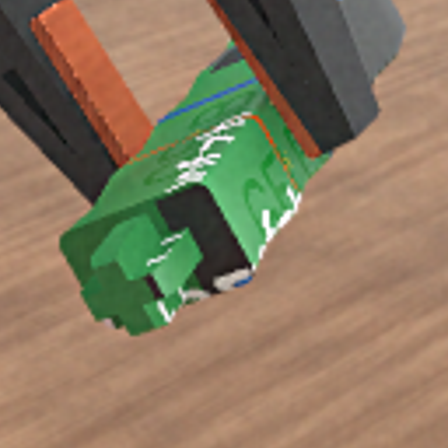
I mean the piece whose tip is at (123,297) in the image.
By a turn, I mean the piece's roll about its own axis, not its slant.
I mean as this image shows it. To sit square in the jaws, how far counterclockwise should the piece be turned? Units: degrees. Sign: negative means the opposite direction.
5
